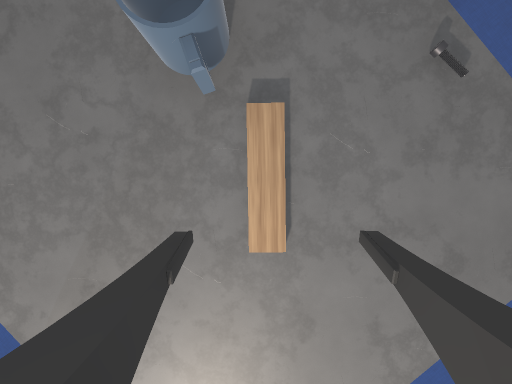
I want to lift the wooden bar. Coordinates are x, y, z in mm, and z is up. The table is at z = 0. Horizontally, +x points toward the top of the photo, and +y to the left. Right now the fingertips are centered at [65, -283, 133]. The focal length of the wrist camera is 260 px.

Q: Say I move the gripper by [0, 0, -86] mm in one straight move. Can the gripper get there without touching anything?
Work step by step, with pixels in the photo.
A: Path of the gripper's tip: [276, 235] to [268, 214]
Height above the table: 133 mm to 47 mm
Nothing is in the way.
Answer: Yes.
